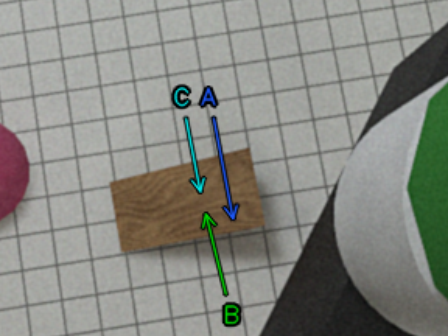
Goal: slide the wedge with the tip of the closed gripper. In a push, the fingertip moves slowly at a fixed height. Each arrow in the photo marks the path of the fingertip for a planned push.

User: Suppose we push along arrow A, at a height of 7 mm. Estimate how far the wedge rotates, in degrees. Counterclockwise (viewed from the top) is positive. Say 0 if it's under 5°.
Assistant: -53
